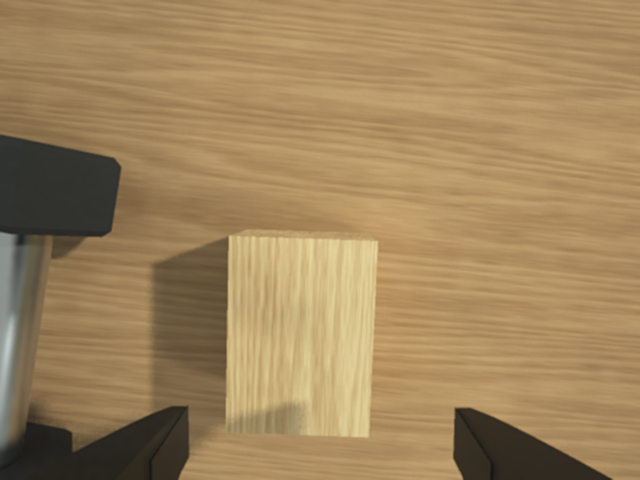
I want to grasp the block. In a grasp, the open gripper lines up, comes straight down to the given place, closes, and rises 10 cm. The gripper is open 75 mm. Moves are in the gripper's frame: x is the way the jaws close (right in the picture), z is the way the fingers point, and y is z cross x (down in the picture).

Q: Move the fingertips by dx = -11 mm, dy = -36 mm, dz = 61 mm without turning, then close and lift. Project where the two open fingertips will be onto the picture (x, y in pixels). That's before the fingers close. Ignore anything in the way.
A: (205, 271) and (385, 272)

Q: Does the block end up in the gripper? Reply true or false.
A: true

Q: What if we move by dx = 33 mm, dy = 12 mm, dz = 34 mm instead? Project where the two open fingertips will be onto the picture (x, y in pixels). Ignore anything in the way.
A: (307, 416) and (515, 417)

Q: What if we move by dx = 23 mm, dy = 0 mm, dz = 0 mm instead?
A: (268, 430) and (533, 432)

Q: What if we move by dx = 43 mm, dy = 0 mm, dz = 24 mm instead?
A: (338, 395) and (561, 397)
